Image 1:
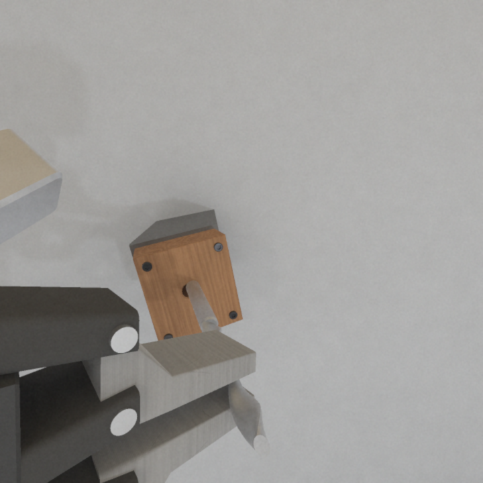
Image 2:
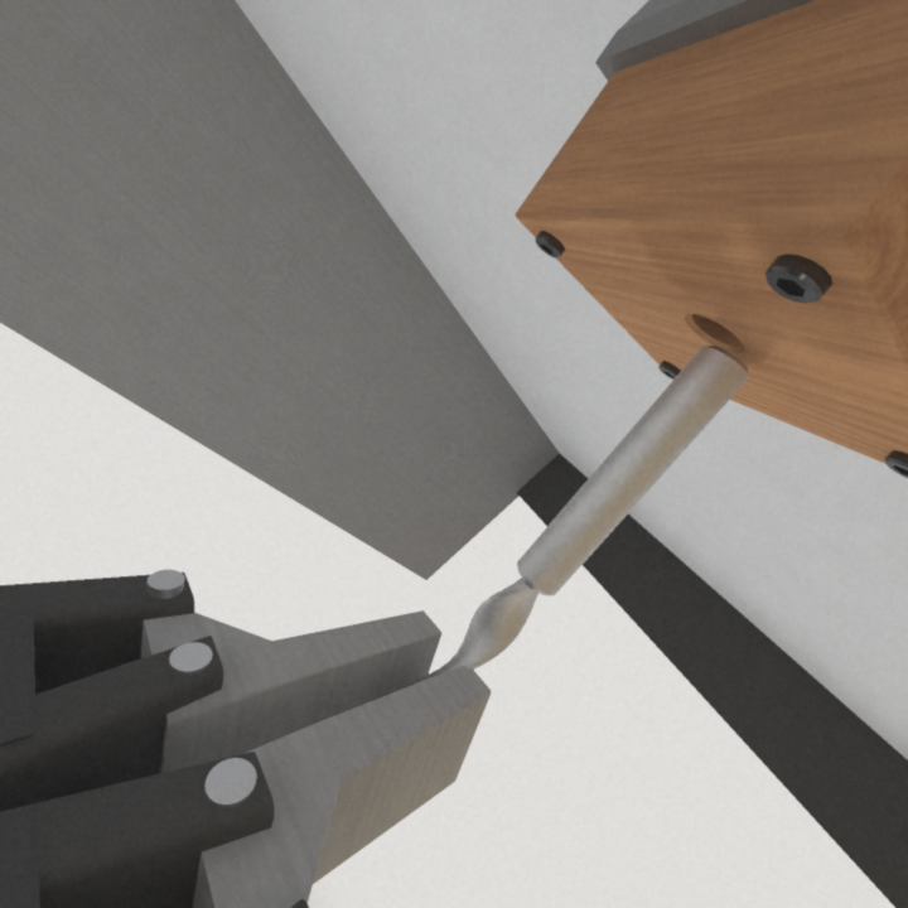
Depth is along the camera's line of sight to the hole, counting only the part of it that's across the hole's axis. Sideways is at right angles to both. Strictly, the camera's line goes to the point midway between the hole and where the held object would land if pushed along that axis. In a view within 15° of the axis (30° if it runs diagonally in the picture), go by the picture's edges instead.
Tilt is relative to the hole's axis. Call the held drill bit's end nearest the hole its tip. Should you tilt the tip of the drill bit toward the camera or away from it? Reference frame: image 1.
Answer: away
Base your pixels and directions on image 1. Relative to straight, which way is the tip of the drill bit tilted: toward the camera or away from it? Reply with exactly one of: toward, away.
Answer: toward
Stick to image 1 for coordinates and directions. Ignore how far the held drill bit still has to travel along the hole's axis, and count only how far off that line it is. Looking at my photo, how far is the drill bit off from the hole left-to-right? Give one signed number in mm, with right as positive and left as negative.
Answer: +2.6 mm
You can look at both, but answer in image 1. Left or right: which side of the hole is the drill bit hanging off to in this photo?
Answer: right
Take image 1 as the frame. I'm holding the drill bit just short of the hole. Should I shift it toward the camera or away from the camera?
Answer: I should shift it away from the camera.
